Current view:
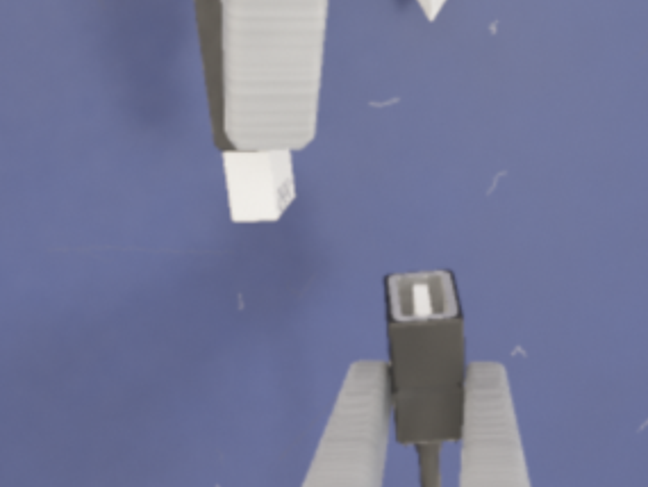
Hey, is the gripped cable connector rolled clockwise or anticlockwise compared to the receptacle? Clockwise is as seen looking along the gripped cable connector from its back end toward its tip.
clockwise

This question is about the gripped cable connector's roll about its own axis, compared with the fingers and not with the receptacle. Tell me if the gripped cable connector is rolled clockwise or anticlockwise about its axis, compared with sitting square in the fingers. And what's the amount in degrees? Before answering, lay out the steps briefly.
Across its tip, its midline runs from (243,209) to (285,208)
Square in the fingers, that would run from (242,212) to (286,205)
So it's rolled about 24° clockwise
Answer: 24° clockwise

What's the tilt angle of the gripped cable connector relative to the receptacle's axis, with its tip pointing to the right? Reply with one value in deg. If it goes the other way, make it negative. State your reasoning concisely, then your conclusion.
Tip at (264,208)
10 mm back along its center line: (256,143)
If it were straight, that would be at (256,146)
The difference has a component of 0.2 px to the left
At about 6.82 px/mm, that's 0.2 / 6.82 = 0.0 mm
Its back end leans asin(0.0 / 10) = 0° that way
Answer: 0

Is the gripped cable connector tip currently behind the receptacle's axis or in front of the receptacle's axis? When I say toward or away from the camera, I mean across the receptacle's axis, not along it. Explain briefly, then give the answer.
Tip at (264,208), receptacle at (422,295)
Gap along the axis ≈ 12.4 mm
Pushed straight in, it lands at (274,280)
Its miss has a component of 27.5 px away from the viewer
Scale that way ≈ 3.22 px/mm
Offset = 27.5 / 3.22 = 8.5 mm
Answer: behind

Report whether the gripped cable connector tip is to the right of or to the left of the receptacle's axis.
left

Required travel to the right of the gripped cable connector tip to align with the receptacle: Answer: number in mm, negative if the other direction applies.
22.8

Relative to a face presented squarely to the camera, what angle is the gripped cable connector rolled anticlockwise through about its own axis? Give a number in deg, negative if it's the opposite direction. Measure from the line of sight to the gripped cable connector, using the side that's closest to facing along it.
-17

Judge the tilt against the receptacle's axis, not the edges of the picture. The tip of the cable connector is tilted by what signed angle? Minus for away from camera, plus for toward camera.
+8°

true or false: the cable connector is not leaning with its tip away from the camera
true

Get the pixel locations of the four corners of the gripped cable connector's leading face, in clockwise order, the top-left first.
(253,198), (294,197), (276,220), (232,221)

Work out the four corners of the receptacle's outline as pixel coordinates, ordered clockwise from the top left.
(396,278), (441,274), (449,313), (401,316)

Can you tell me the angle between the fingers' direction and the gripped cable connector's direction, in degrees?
12
